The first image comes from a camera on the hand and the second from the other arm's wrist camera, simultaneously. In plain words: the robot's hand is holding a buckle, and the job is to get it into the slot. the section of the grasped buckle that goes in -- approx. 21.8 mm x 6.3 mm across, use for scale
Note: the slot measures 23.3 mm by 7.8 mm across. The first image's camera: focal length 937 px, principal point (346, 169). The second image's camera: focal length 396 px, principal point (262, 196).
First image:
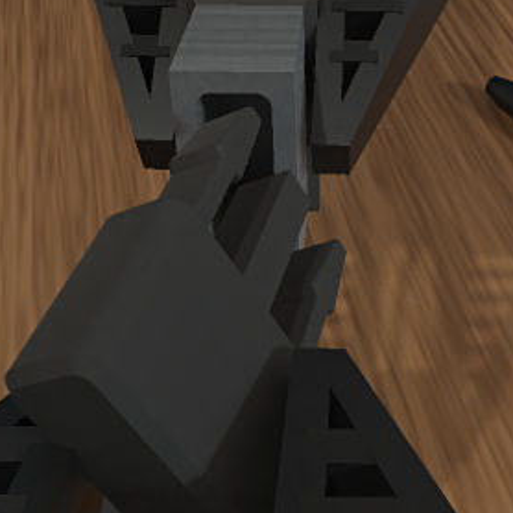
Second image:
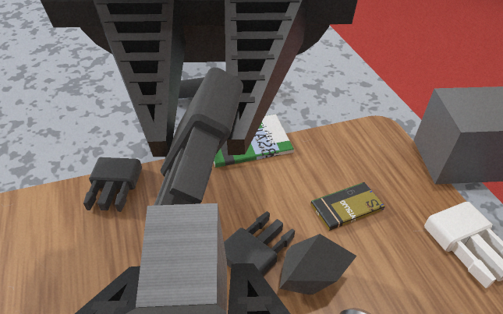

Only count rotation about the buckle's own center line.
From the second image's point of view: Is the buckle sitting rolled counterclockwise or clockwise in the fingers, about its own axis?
clockwise
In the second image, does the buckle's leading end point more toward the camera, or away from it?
toward
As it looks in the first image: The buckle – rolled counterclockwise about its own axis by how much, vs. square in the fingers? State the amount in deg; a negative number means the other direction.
29
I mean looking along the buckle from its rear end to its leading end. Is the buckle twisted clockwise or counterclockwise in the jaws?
counterclockwise
